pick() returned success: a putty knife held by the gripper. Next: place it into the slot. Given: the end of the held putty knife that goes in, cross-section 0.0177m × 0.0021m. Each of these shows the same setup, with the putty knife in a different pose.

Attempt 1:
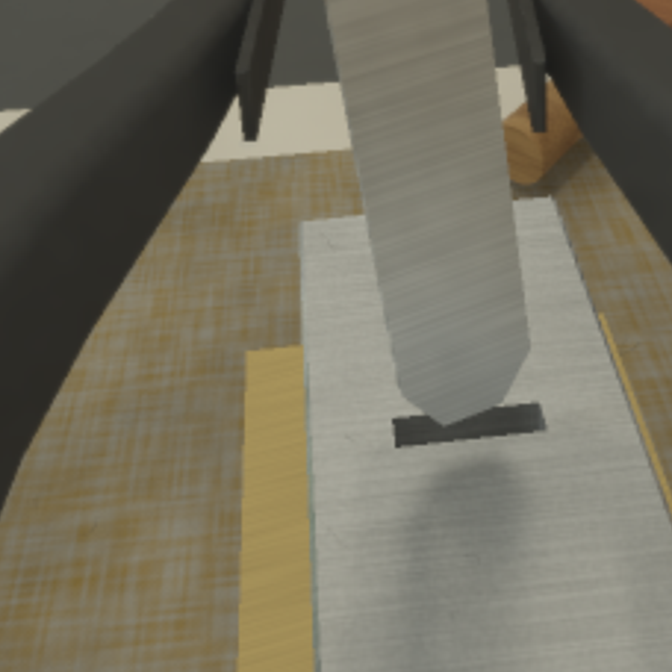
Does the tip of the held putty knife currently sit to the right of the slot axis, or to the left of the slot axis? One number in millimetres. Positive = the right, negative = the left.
0.4
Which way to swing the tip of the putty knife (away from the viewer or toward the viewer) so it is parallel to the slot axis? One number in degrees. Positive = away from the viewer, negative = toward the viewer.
-0.6
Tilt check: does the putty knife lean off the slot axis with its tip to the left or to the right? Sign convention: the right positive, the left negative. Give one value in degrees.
5.2
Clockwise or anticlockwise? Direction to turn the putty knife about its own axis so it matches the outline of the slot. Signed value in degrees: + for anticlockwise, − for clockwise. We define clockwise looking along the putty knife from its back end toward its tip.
-12.8
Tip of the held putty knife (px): (471, 411)

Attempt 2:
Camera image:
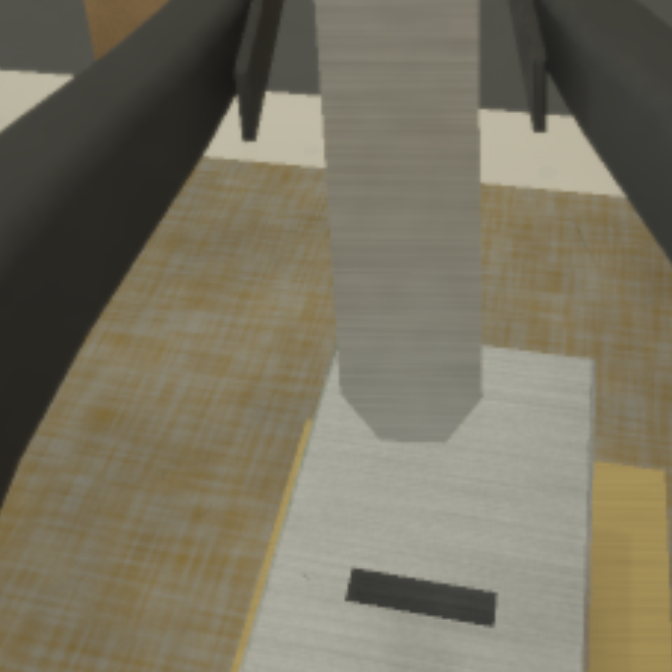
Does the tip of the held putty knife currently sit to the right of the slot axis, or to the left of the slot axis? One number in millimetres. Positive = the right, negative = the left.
0.4
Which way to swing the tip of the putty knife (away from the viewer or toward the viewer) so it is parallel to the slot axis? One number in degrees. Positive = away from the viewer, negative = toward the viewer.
3.7
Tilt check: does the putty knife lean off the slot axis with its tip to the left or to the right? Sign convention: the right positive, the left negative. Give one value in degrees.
-1.2
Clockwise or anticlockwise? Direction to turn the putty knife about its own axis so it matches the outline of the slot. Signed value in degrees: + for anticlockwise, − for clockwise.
-8.0
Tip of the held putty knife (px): (413, 438)

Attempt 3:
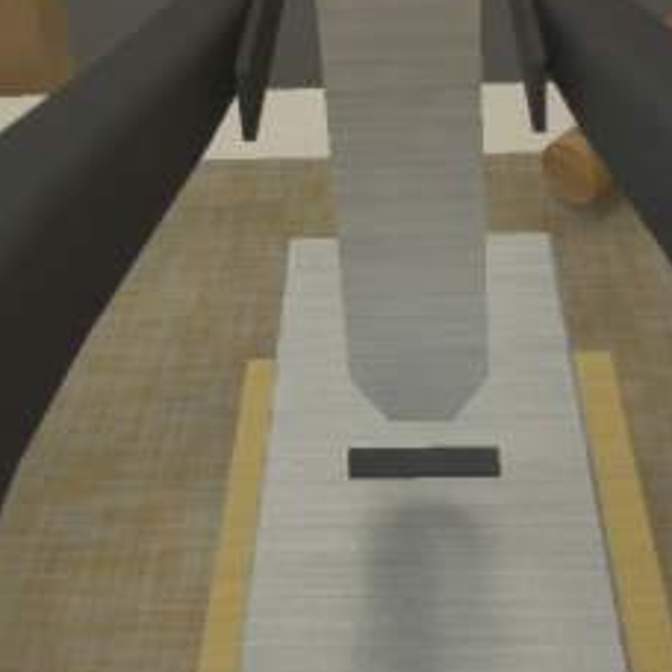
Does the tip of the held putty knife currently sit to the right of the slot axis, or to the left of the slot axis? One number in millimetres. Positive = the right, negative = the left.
0.0
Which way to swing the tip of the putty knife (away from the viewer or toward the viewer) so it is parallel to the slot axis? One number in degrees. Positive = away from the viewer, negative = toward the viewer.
0.0
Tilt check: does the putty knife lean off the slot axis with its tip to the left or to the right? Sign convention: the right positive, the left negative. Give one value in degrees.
0.0
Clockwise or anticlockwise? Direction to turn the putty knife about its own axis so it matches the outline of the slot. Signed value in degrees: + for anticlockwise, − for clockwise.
0.0
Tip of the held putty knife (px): (421, 417)

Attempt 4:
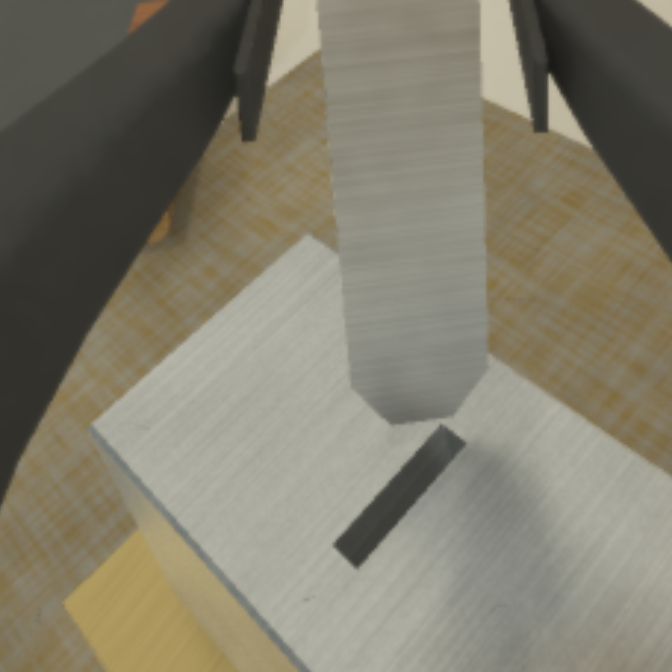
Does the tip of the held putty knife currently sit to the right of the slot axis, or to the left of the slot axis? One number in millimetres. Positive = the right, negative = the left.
5.4
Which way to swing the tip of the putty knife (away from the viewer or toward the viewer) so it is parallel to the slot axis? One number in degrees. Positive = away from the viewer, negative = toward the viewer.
2.5
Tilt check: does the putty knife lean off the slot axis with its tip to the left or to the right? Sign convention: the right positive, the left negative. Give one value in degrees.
-10.7
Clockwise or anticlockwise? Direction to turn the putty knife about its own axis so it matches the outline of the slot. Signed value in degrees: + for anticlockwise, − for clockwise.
36.4
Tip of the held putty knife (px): (421, 417)

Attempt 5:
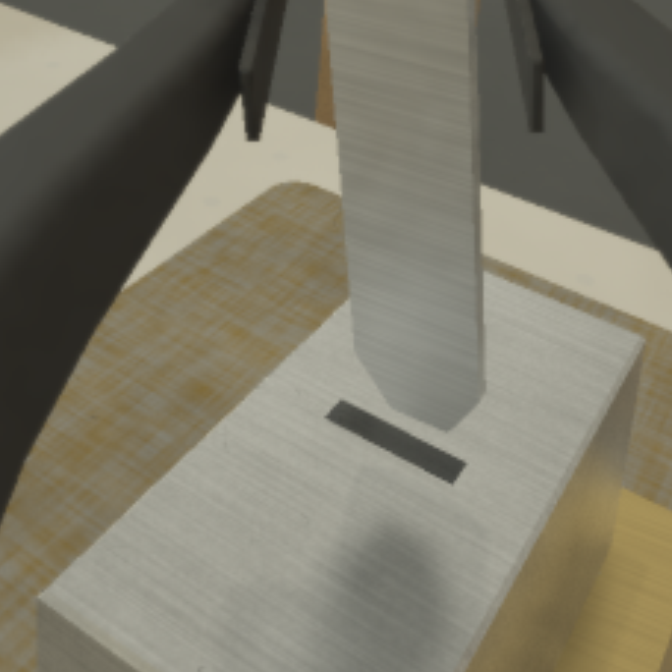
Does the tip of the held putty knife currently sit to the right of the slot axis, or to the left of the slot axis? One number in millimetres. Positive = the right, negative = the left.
3.2
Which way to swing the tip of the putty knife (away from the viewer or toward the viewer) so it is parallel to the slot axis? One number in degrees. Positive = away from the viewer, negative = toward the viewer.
-8.9
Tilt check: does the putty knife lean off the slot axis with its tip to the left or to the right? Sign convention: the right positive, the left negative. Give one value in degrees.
7.2
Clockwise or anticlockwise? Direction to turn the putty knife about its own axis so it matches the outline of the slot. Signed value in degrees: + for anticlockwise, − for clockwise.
-1.3
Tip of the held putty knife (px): (421, 417)

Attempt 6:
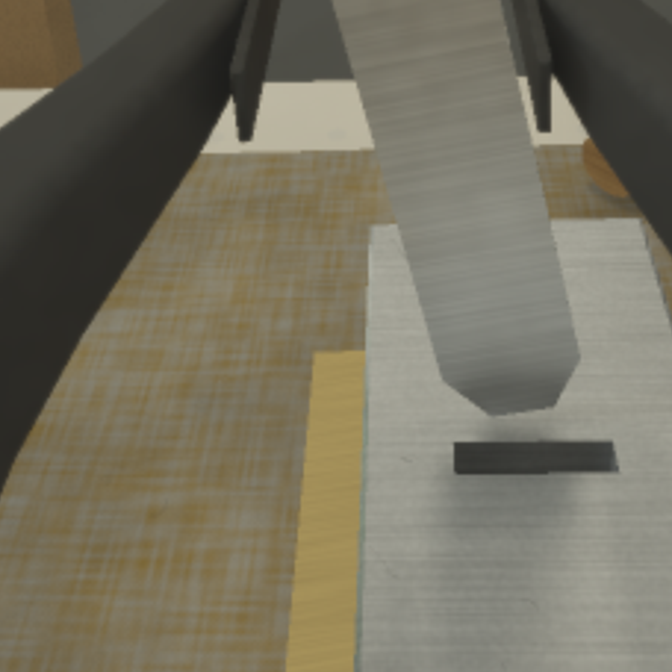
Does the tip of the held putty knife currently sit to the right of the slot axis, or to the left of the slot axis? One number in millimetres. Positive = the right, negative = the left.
-1.6
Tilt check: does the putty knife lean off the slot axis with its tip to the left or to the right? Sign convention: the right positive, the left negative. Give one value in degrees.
10.3
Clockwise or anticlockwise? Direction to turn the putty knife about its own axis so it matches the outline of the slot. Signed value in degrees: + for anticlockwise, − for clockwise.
0.0
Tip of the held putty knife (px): (522, 409)

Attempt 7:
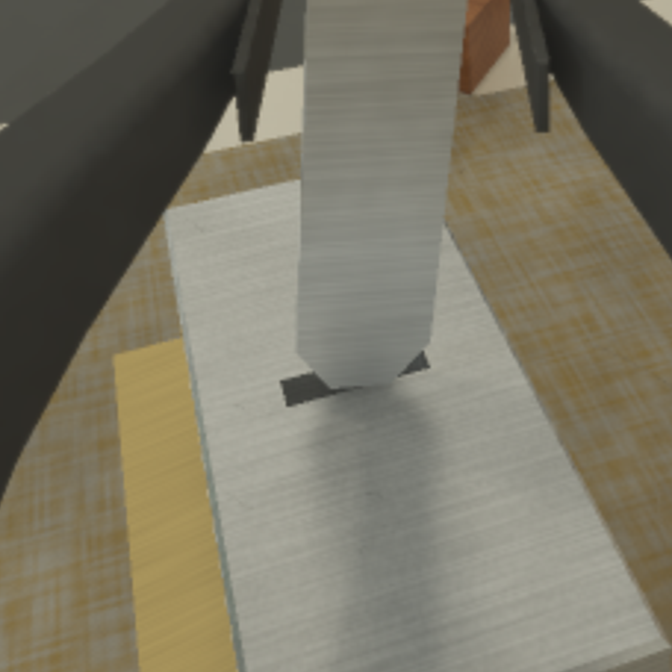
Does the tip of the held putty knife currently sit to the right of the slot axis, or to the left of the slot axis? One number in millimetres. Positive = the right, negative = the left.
0.5
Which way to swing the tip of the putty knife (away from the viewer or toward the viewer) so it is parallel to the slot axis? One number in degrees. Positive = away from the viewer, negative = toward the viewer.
-5.0
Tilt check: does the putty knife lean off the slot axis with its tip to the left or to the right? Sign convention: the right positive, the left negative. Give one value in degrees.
-6.0
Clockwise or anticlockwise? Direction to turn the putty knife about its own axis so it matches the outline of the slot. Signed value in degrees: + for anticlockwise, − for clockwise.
7.5
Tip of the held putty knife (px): (360, 383)

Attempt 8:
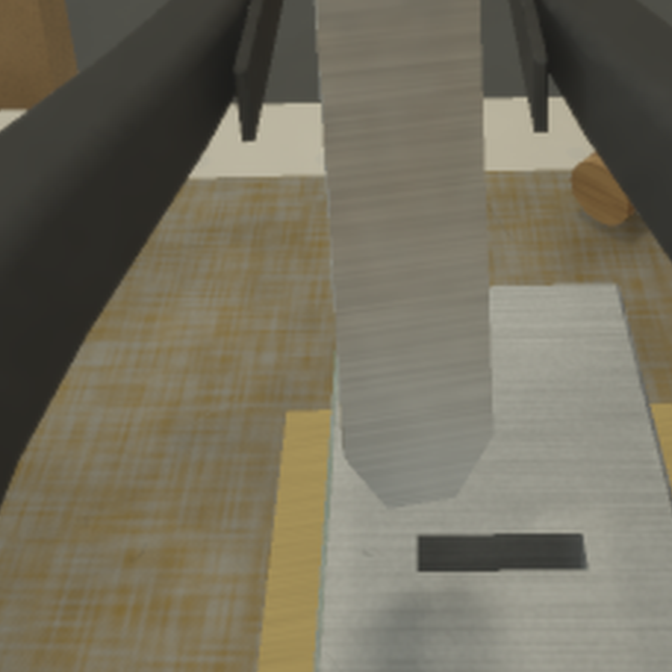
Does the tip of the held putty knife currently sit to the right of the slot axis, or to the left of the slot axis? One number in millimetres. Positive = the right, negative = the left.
-9.3
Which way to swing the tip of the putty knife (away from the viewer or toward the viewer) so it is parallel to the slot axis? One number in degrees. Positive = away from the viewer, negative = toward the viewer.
10.5
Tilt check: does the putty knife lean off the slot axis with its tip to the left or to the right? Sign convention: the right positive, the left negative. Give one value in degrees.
0.0
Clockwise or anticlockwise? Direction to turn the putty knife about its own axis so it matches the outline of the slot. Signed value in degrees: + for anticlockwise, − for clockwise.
-11.5
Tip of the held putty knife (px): (420, 500)
